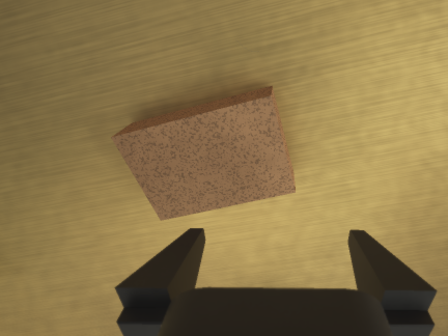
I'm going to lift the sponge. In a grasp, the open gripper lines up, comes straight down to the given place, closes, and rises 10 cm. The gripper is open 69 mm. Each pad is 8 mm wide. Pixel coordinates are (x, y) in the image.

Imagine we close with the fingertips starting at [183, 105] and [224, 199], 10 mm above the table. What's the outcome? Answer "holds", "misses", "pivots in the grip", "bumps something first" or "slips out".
holds
